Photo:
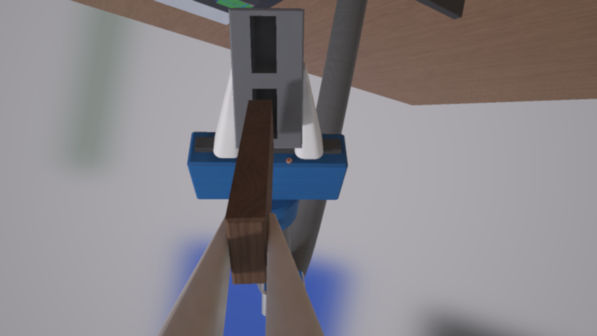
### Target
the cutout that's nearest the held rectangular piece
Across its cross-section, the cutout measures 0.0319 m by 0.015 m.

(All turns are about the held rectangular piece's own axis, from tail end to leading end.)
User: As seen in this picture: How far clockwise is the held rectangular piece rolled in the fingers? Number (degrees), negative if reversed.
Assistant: -0.1

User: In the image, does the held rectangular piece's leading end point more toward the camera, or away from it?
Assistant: away
